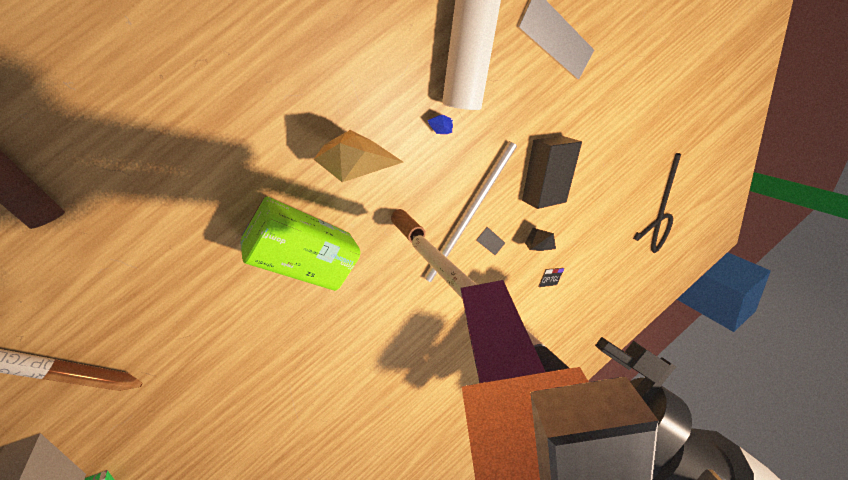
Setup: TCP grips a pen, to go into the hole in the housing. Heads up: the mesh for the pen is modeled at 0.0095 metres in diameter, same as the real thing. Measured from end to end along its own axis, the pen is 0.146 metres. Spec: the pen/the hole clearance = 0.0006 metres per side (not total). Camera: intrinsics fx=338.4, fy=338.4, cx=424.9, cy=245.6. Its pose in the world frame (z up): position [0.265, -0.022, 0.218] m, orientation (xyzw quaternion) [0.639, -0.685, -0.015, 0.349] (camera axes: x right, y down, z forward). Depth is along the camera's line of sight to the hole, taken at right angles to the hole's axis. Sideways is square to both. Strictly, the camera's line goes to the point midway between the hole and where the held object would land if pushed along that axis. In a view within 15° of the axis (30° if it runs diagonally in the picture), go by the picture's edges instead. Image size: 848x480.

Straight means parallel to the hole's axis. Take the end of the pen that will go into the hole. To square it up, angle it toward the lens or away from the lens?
Toward the lens
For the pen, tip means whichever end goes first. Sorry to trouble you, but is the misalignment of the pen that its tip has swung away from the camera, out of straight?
Yes
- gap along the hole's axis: 7.2 mm
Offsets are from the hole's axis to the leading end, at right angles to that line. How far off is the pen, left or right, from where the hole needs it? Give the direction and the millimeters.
2.6 mm left
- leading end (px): (413, 237)
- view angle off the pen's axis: 25.3°
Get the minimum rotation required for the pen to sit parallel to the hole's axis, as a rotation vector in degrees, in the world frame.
[8, -11, 0]
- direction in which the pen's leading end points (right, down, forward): [-0.34, -0.32, 0.89]
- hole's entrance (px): (417, 235)
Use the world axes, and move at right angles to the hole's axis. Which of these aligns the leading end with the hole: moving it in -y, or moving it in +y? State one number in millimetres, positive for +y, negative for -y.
-6.3
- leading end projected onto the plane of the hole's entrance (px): (409, 232)
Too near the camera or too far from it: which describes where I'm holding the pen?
Too near the camera.
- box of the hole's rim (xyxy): [410, 228, 423, 242]
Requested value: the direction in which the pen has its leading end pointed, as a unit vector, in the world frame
[-0.18, -0.14, -0.97]
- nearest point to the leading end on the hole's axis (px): (421, 240)
